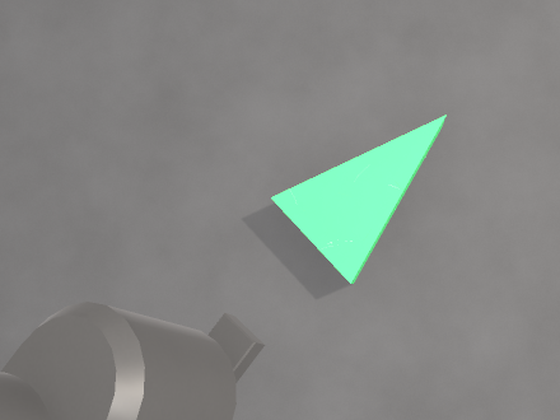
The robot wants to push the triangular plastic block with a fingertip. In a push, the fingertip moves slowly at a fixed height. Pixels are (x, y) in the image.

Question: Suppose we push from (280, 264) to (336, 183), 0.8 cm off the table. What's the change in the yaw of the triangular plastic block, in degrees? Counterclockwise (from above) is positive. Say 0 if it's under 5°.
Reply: -36
